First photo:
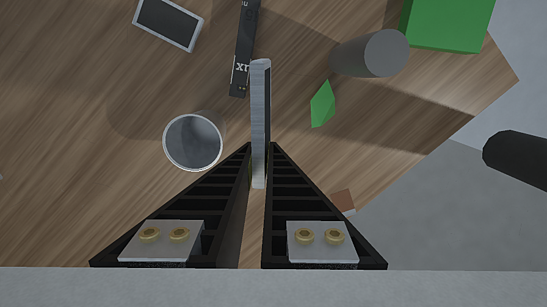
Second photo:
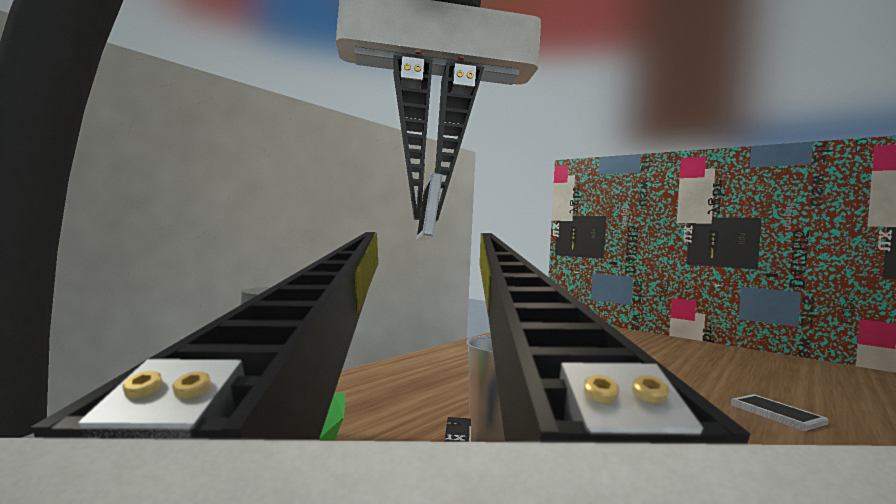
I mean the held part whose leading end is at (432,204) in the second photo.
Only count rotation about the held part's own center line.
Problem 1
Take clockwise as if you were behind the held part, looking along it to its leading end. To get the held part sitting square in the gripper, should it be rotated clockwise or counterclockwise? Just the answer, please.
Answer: Clockwise
